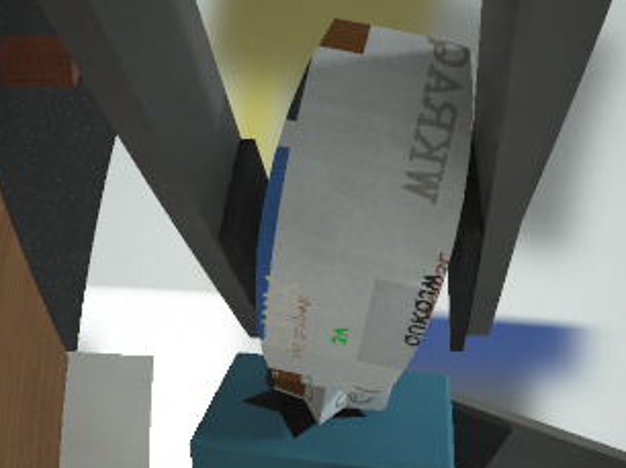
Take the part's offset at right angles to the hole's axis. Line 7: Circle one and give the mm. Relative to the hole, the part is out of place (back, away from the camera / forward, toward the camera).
Back, away from the camera, 1.2 mm
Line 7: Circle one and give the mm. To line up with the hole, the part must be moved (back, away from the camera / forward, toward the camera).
Forward, toward the camera, 1.2 mm
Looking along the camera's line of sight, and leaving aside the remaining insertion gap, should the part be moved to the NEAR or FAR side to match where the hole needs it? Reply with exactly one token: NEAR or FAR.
NEAR
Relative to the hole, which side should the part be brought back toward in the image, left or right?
Left
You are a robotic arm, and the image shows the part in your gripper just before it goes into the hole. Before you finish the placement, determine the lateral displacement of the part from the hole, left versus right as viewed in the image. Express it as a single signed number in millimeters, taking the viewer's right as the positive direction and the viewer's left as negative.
+4.0 mm
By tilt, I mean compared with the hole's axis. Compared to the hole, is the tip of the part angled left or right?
Left.
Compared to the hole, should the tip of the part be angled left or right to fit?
Right.
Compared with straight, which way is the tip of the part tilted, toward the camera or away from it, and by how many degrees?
Away from the camera, 2°
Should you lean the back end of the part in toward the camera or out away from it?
away
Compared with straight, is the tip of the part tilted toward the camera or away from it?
The tip is tilted 2° away from the camera.
